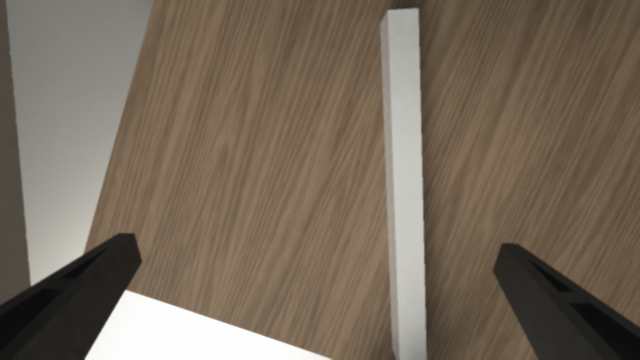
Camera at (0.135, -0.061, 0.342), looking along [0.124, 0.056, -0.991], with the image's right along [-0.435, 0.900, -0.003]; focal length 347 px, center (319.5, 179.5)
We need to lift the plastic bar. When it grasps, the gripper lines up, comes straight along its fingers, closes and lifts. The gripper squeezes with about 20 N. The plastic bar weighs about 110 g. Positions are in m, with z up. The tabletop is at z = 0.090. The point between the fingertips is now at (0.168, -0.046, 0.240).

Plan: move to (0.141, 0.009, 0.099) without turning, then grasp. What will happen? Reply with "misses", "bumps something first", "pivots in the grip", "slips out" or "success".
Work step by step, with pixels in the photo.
Open fingertips: (328, 181) and (482, 185)
Their height above the table: 0.009 m
Way in: clear.
The fingers overlap it by 0.021 m from their tips.
Width at the pads: 0.019 m
Once gripped, the pads press on it about 5° from head-on.
Weight: about 110 g
Center of mass: (403, 198)
The pads can hold that.
Answer: success

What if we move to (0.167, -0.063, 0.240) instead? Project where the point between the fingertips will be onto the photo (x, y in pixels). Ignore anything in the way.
(269, 224)

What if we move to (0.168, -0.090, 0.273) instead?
(120, 215)

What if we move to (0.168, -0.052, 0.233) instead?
(300, 236)

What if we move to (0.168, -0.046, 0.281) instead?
(315, 328)
